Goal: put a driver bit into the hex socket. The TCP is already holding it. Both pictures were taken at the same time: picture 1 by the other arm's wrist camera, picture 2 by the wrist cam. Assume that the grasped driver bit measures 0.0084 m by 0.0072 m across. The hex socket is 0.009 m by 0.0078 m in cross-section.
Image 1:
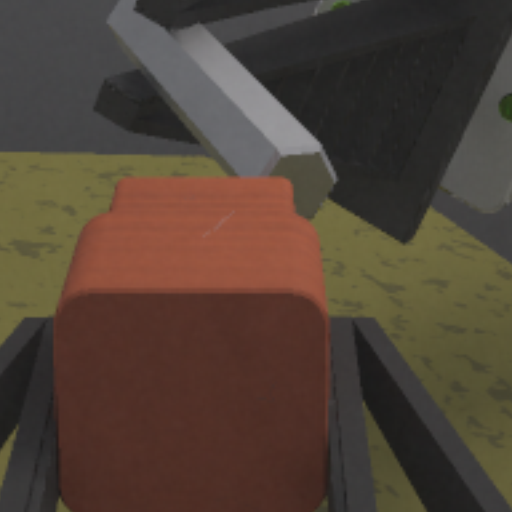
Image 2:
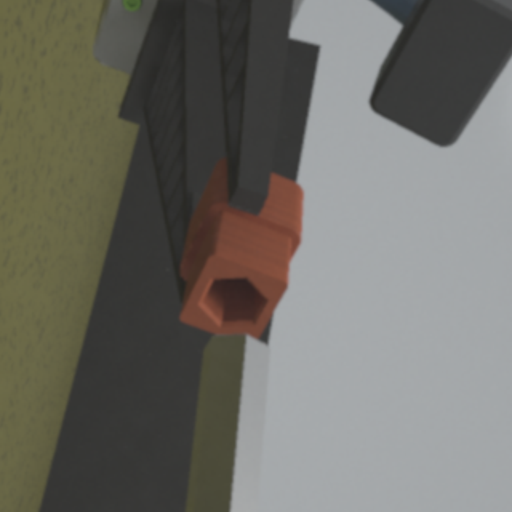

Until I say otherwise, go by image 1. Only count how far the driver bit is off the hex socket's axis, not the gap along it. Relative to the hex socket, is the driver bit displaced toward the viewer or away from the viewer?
Away from the viewer

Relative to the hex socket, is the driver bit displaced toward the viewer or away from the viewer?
Away from the viewer

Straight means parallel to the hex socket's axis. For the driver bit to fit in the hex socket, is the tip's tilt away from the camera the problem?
Yes

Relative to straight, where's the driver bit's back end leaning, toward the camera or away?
It's leaning toward the camera.

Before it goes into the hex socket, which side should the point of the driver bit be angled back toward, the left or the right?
It should be angled back toward the left.

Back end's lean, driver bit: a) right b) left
b

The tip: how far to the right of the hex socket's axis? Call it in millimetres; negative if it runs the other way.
7
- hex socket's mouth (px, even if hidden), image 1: (204, 253)
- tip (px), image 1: (297, 186)
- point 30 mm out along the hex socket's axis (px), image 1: (214, 132)
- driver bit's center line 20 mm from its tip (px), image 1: (213, 95)
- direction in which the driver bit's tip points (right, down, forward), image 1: [0.38, 0.30, -0.87]
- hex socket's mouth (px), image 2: (233, 302)
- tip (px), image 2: (237, 345)
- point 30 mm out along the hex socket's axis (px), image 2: (210, 463)
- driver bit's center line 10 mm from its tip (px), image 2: (229, 422)
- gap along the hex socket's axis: 17 mm
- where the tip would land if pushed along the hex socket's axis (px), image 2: (247, 261)
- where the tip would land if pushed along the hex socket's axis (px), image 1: (303, 264)

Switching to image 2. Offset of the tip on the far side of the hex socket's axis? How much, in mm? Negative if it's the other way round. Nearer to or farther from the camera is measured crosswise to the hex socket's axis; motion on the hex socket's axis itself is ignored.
-7

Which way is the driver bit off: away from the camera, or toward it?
toward
